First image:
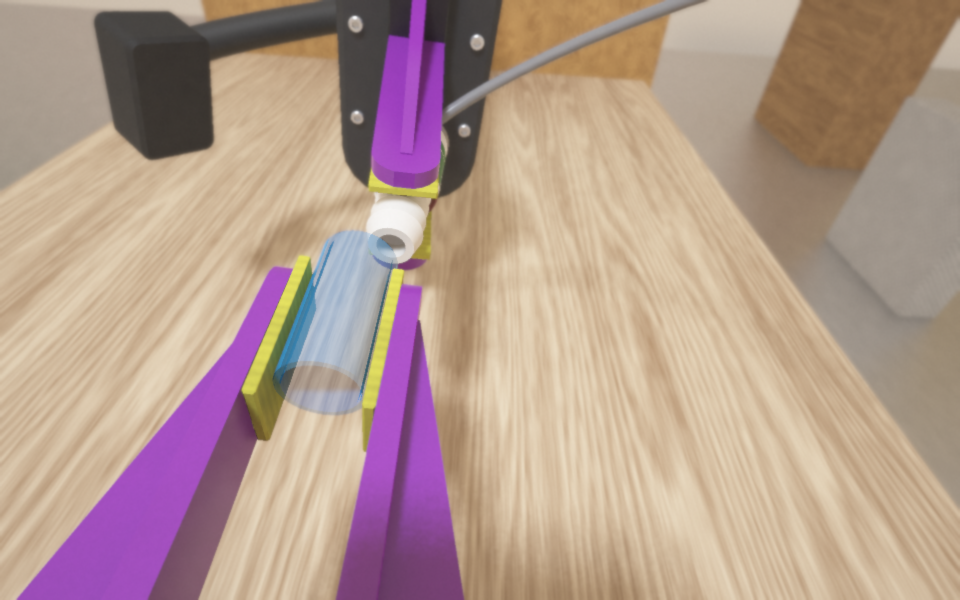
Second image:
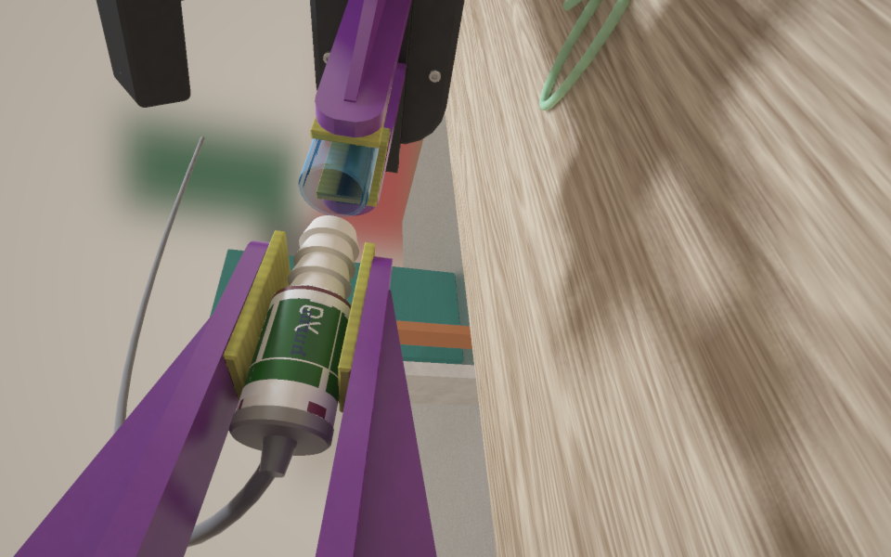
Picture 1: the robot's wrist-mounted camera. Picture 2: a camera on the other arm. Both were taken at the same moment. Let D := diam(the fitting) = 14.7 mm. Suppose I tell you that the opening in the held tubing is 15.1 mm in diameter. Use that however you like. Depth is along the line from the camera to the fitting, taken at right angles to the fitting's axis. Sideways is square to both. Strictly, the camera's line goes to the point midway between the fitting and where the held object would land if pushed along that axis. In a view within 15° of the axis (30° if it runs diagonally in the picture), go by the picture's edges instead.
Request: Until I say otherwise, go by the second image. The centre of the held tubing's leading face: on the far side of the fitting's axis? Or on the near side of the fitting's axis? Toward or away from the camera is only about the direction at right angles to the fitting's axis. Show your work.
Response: The second image: leading end at x=333, y=192, fitting at x=333, y=231
The first image: leading end at x=360, y=259, fitting at x=391, y=246
Let g be the gap along the axis, d the offset away from the second image's camera, and s the offset to the right in the second image
s ≈ -2.4 mm
In the second image it looks 9.5 mm out along the axis: 0.75 g - 0.66 d - 0.01 s = 9.5
In the first image it looks -6.0 mm across the axis (right is positive): 0.93 d + 0.37 s = -6.0
Solving: g = 7.8 mm, d = -5.5 mm
Answer: near side
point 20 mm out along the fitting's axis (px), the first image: x=375, y=303
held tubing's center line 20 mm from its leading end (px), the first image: x=341, y=322
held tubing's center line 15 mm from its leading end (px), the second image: x=343, y=155
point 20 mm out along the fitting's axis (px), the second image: x=346, y=179
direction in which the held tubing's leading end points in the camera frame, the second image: [-0.04, 0.79, -0.61]
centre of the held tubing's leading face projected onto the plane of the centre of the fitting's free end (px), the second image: x=327, y=214
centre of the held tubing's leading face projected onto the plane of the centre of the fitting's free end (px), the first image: x=367, y=238
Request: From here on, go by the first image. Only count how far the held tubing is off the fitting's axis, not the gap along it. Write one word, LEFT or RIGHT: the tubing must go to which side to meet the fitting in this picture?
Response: RIGHT
